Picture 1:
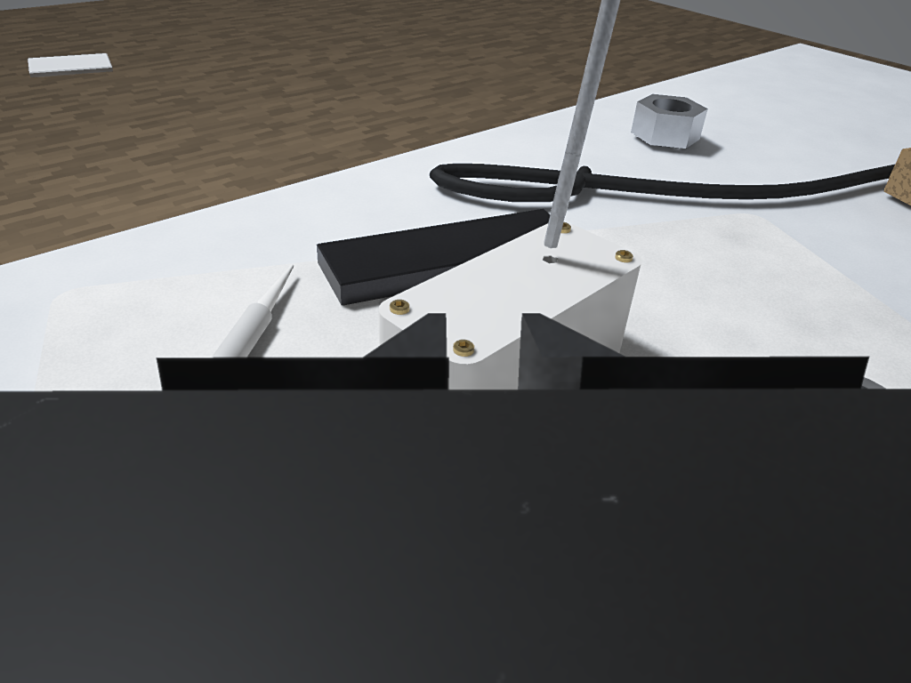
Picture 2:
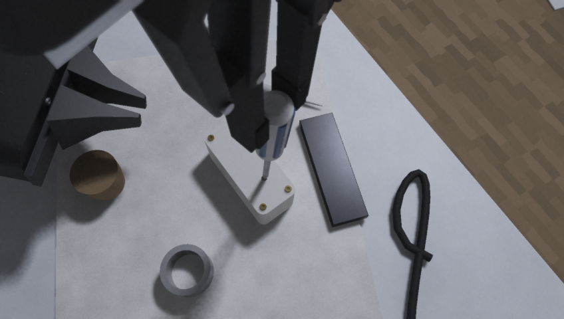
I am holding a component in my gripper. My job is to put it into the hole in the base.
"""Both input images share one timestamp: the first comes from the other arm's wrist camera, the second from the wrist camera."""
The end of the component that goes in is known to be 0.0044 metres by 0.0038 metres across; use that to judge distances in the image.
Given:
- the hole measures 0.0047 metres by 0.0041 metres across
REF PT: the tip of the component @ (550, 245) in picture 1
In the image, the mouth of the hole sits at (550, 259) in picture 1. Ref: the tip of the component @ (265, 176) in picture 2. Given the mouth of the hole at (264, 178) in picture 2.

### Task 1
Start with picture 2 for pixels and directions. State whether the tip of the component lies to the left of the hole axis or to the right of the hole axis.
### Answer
right
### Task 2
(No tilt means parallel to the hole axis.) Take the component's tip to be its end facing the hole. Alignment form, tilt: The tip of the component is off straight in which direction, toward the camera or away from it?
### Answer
The tip is off straight by 6.0° away from the camera.
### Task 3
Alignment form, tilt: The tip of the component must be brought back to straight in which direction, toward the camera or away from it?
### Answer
The tip must be brought back 6.0° toward the camera.
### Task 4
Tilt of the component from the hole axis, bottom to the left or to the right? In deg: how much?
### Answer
2.3° left
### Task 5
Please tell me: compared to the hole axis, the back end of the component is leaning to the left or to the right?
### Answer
right
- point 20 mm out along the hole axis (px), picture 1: (560, 196)
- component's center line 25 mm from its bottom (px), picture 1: (570, 162)
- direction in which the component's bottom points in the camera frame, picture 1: [-0.15, 0.83, 0.54]
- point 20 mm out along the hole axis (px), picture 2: (263, 169)
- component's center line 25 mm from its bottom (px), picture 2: (266, 167)
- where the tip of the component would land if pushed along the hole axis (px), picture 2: (265, 177)
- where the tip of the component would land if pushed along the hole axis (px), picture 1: (548, 257)
